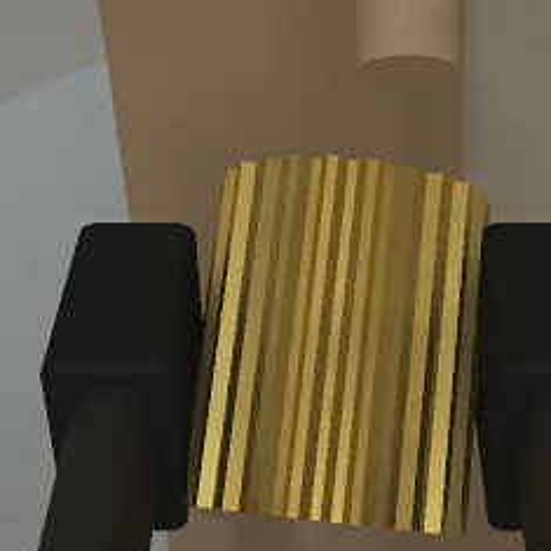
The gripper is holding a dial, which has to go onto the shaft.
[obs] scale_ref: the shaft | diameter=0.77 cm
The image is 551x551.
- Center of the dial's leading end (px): (356, 193)
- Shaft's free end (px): (407, 73)
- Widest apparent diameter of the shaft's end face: 104 px
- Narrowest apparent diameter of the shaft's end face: 35 px
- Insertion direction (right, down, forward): [0.00, -0.96, 0.29]
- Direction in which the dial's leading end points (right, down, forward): [0.11, -0.96, 0.28]
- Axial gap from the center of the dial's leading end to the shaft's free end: 10 mm
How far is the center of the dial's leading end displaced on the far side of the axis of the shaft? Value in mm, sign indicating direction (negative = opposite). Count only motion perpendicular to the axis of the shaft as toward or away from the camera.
-2
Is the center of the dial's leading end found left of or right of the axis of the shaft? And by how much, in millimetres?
4 mm left
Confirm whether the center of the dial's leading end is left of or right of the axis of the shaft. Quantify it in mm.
4 mm left
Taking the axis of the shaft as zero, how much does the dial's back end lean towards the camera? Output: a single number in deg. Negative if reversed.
0
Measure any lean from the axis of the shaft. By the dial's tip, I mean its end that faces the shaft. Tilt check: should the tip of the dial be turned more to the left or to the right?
left
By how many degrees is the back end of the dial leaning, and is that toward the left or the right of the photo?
6°, toward the left.
